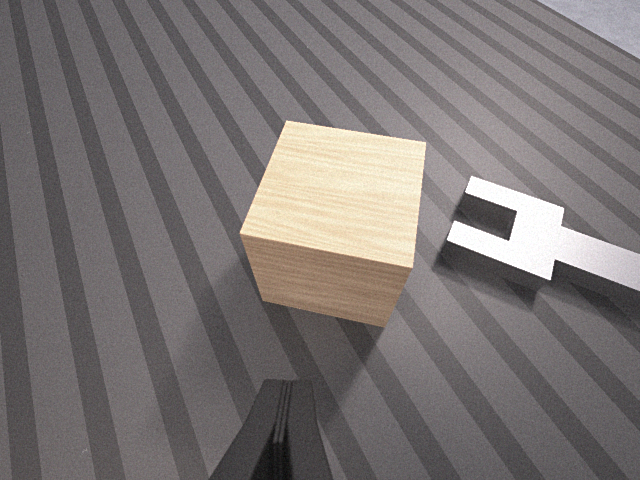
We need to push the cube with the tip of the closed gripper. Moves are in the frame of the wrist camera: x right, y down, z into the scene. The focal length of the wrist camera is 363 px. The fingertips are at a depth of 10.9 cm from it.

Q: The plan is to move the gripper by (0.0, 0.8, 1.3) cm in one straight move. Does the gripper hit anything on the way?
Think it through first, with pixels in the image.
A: Path of the gripper's tip: (288, 407) to (291, 413)
Height above the table: 5.2 cm to 3.6 cm
Nothing is in the way.
Answer: No.
